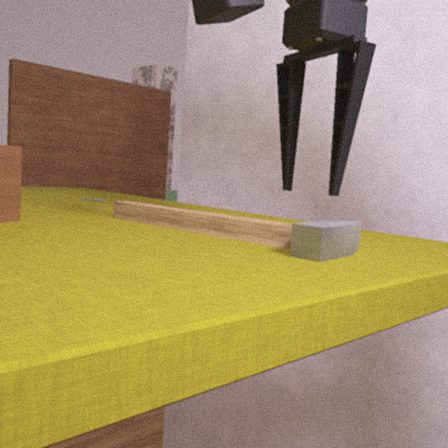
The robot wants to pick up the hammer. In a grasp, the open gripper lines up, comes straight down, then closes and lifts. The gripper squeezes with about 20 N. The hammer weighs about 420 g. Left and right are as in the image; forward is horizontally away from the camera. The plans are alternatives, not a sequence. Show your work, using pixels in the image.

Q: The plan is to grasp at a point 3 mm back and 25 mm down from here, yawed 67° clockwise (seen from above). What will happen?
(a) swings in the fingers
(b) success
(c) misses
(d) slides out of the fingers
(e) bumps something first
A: Open fingertips: (290, 225) and (322, 222)
Their height above the table: 21 mm
Way in: clear.
Between the pads: nothing. They close 3 mm short of it.
Answer: c

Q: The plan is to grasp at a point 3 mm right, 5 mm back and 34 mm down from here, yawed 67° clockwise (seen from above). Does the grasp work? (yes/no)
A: Open fingertips: (293, 238) and (325, 234)
Their height above the table: 12 mm
Way in: clear.
The fingers overlap it by 7 mm from their tips.
Width at the pads: 21 mm
Once gripped, the pads press on it head-on.
Weight: about 420 g
Center of mass: (308, 236), 2 mm horizontally from the middle of where it's gripped
The pads can hold that.
Answer: yes

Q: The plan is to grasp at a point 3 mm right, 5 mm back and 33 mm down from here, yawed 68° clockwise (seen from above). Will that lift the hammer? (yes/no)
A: Open fingertips: (292, 236) and (325, 232)
Their height above the table: 13 mm
Way in: clear.
The fingers overlap it by 5 mm from their tips.
Width at the pads: 21 mm
Once gripped, the pads press on it head-on.
Weight: about 420 g
Center of mass: (308, 236), 2 mm horizontally from the middle of where it's gripped
The pads can hold that.
Answer: yes
